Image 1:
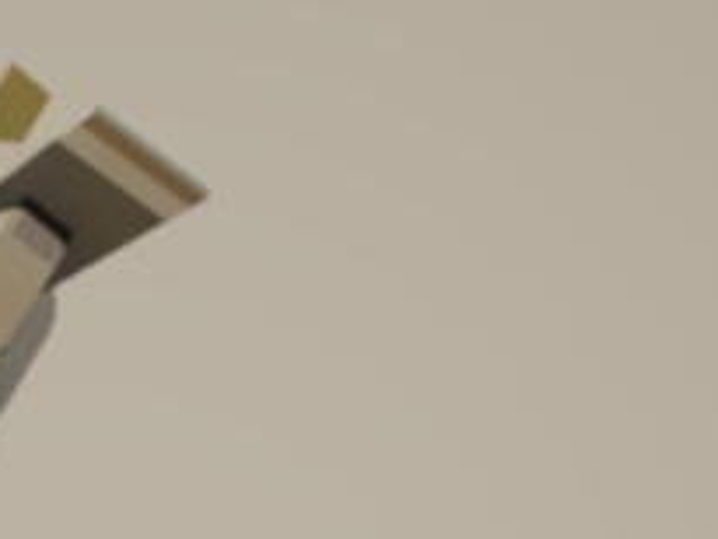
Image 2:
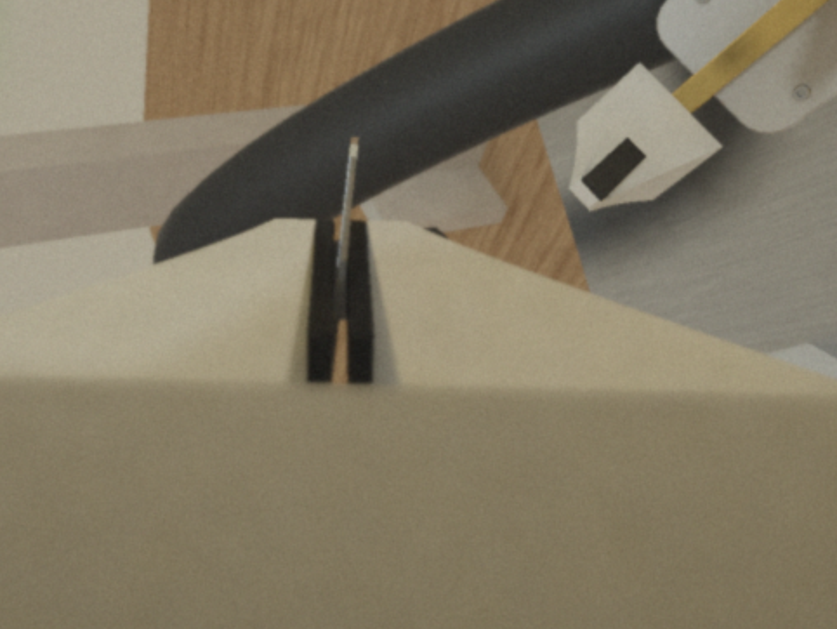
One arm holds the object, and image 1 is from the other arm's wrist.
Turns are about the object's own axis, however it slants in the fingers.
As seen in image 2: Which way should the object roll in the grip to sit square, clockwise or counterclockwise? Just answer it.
Counterclockwise
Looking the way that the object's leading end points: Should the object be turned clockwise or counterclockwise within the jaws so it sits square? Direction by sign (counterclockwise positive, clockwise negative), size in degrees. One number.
5
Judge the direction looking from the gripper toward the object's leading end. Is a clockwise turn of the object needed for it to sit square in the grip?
No
